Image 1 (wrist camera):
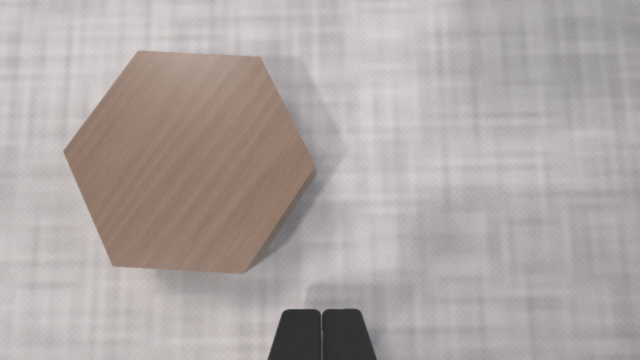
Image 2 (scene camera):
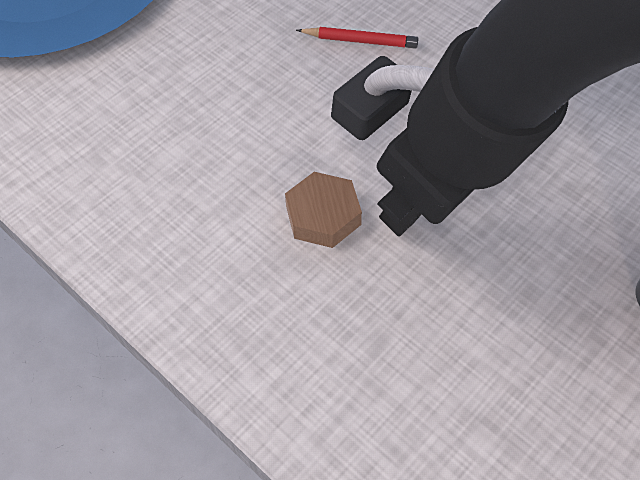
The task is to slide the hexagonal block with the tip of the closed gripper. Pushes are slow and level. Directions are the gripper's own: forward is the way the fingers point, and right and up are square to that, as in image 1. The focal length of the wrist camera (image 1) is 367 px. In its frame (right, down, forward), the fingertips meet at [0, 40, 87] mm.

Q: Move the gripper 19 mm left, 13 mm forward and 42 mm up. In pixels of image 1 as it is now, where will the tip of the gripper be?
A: [244, 166]

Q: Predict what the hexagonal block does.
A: It slides, and turns counterclockwise by about 15° (seen from above).
